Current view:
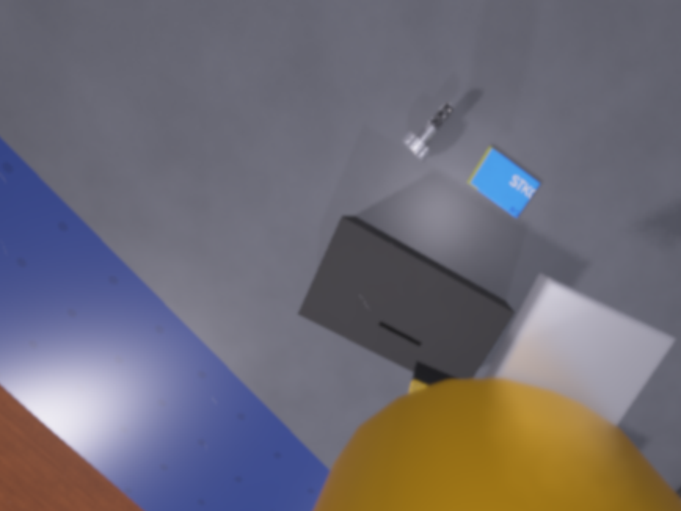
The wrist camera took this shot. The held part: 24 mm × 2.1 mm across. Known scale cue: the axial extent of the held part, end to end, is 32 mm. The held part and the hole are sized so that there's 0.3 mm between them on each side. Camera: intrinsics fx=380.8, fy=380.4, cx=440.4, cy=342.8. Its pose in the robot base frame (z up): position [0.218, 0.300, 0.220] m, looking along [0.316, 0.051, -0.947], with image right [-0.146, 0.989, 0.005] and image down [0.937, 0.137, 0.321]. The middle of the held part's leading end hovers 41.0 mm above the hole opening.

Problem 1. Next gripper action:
Twist the held part 4.4° clockwise, as seen from its back end. Move the held part 21.8 mm to the left and 1.5 mm toward the viewer. Then push it straight in.
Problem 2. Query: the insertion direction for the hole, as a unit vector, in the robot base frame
[0.00, 0.00, -1.00]
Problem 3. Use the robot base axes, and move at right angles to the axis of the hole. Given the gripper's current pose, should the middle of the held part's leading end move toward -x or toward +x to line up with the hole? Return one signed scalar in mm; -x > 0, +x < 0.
1.7
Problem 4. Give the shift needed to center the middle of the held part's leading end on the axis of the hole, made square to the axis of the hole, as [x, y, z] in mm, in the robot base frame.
[-1.7, -21.8, 0.0]
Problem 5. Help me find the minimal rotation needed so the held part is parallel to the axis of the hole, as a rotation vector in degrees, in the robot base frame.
[-1, -1, 0]
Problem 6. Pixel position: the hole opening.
[400, 334]
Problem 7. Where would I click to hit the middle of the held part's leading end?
[441, 373]
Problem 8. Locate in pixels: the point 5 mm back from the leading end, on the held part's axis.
[441, 378]
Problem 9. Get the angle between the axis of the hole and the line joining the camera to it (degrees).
18.2°
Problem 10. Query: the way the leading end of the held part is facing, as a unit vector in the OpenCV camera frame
[0.01, -0.33, 0.94]
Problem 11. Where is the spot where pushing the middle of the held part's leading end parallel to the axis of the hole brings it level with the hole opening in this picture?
[441, 342]
